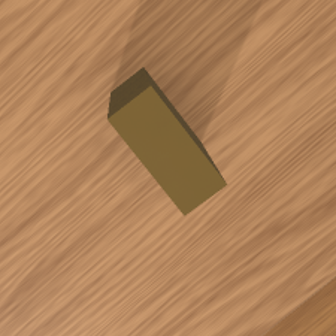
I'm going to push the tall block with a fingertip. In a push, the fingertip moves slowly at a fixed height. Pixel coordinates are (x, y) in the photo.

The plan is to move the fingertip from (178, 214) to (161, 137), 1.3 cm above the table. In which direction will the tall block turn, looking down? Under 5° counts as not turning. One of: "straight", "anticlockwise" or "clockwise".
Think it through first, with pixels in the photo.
In the photo, it goes mostly up.
The center of mass is at (161, 132). Projected to the push's height, it's at (157, 121).
The push's line passes through the center of mass.
Pushing up, through the center of mass, slides it with almost no turn.
Answer: straight
